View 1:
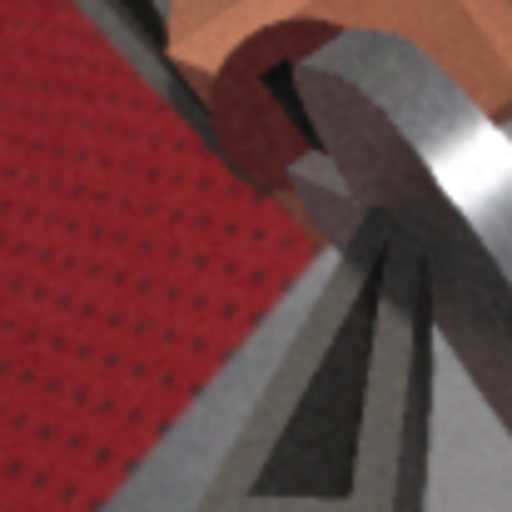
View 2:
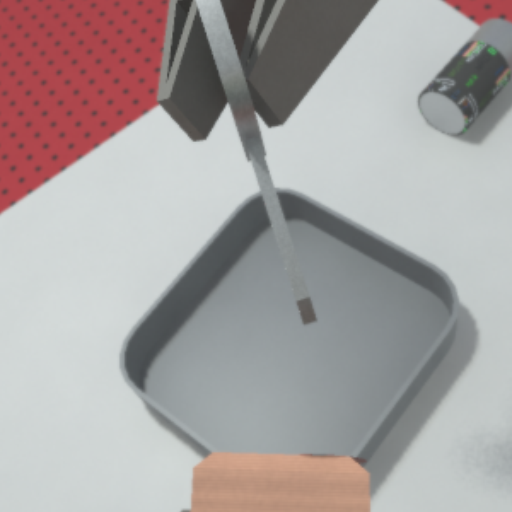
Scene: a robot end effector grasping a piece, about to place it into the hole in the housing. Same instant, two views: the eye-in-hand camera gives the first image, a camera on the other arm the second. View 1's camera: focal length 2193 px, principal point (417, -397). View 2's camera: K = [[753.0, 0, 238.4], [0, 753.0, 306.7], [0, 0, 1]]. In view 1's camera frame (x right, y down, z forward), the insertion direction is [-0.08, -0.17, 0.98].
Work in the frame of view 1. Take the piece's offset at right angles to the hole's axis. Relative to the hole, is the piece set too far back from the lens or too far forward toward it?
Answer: Too far forward toward the lens, 1 mm.

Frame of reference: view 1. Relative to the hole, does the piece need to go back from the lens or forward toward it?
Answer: Back from the lens, 1 mm.

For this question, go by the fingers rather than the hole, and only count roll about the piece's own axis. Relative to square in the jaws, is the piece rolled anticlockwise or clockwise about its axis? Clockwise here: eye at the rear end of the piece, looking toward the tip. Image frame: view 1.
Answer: anticlockwise

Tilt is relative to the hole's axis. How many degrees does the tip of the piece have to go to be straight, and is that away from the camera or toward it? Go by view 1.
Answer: 18°, toward the camera

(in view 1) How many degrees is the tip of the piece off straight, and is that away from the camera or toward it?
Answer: 18°, away from the camera

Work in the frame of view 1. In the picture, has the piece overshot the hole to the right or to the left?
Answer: It has overshot to the right.

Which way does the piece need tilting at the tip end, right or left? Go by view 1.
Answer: Right

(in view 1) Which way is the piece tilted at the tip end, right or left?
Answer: Left
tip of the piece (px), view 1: (318, 200)
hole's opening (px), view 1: (301, 105)
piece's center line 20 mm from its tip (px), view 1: (397, 241)
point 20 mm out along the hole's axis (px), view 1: (311, 237)
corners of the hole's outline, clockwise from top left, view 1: (257, 76), (286, 56), (344, 134), (316, 153)
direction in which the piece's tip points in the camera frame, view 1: [-0.25, 0.15, 0.96]
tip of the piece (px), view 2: (310, 323)
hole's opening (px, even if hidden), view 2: (318, 460)
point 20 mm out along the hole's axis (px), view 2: (319, 310)
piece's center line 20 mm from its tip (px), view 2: (266, 185)
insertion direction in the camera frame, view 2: [-0.04, 0.96, -0.29]
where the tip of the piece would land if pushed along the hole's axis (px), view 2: (308, 459)
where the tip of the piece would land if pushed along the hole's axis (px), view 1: (308, 85)

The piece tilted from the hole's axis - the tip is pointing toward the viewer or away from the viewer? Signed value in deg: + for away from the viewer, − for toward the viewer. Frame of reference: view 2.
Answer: 10

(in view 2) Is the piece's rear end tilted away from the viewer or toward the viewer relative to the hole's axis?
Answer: toward
